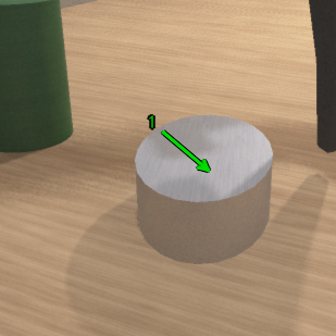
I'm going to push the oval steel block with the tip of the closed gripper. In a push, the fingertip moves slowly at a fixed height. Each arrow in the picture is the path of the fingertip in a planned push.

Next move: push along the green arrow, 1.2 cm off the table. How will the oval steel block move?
It slides, and turns clockwise by about 10° (seen from above).
